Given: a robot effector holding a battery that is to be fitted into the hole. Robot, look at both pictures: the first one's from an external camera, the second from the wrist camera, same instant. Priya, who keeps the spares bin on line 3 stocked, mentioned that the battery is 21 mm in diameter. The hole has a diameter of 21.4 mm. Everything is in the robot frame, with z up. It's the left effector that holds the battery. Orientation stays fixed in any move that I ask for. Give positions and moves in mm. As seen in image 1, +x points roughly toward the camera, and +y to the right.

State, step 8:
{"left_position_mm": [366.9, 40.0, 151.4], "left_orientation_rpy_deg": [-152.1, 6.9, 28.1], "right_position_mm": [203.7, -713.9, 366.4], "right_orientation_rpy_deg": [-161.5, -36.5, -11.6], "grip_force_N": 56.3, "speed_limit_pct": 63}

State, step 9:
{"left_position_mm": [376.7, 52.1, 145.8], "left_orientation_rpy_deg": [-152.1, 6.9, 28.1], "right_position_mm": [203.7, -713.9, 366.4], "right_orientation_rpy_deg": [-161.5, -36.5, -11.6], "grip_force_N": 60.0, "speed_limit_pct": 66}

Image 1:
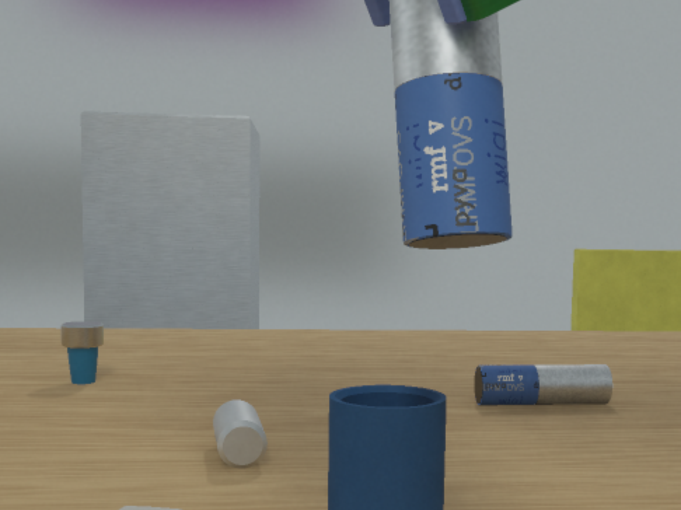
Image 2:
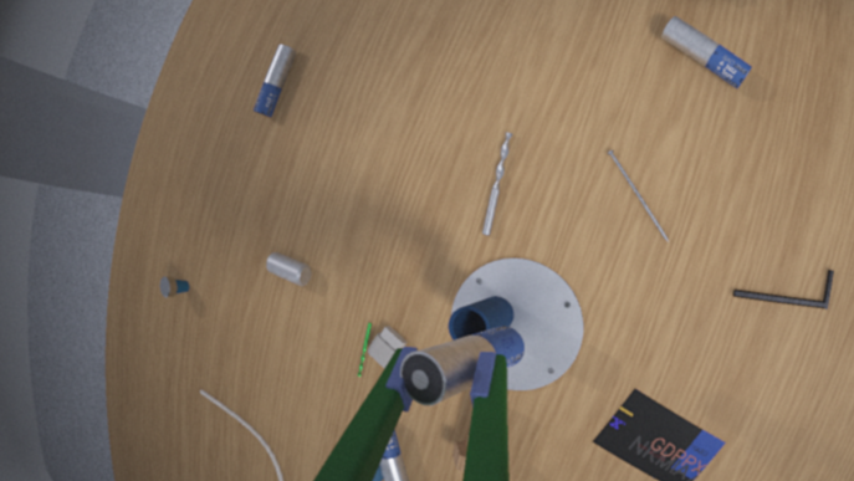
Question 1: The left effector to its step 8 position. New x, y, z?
[366.9, 40.0, 151.4]
